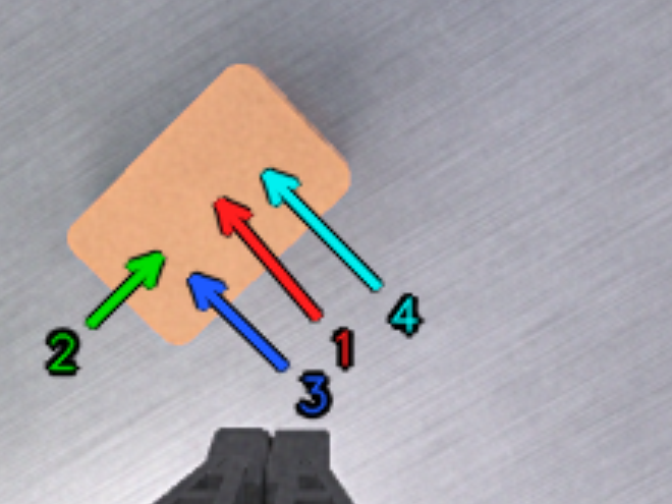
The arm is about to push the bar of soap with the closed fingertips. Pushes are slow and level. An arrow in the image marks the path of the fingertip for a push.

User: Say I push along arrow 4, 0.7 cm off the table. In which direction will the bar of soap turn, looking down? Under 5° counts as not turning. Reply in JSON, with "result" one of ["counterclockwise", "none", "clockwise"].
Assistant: {"result": "counterclockwise"}
